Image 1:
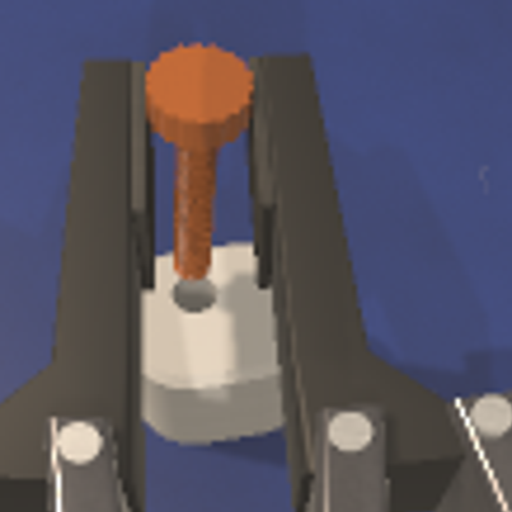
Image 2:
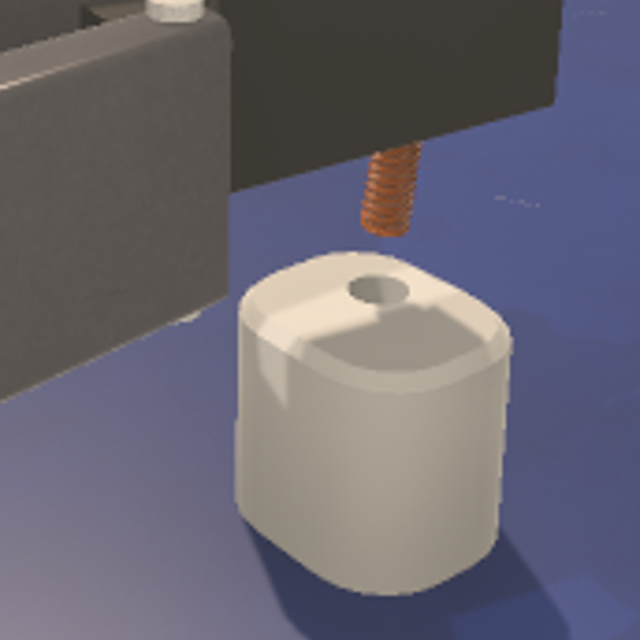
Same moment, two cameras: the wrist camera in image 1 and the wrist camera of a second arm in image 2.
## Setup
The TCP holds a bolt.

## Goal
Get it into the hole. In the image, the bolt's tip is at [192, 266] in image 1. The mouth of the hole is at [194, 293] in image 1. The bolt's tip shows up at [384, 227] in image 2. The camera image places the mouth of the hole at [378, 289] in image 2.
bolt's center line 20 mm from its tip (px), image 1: [195, 192]
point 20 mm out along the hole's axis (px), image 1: [190, 232]
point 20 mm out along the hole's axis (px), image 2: [385, 136]
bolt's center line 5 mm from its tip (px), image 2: [390, 189]
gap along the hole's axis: 8 mm
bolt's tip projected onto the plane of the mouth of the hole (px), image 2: [381, 288]
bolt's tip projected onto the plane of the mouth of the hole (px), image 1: [193, 290]

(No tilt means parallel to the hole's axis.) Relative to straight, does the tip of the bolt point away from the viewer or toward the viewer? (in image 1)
toward

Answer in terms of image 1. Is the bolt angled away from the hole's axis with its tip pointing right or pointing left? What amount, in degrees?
left, 3.3 degrees
